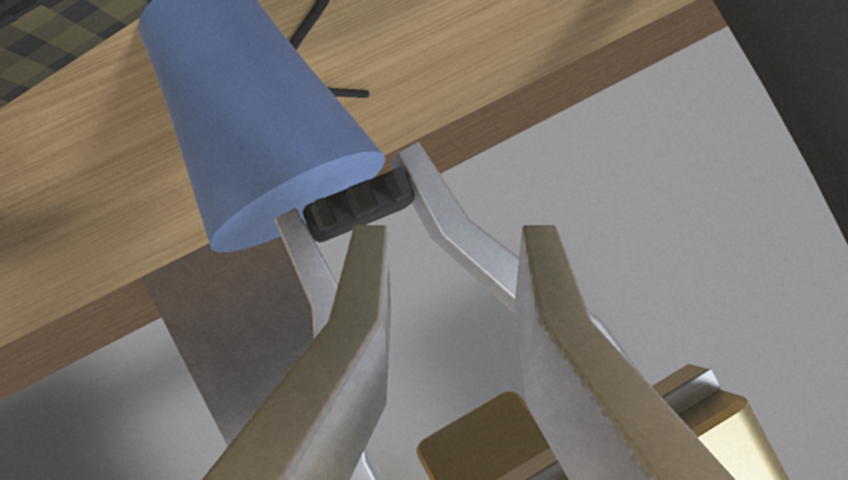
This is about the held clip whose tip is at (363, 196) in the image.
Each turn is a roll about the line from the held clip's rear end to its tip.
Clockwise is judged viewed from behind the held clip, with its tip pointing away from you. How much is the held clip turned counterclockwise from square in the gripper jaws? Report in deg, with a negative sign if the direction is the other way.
6.0
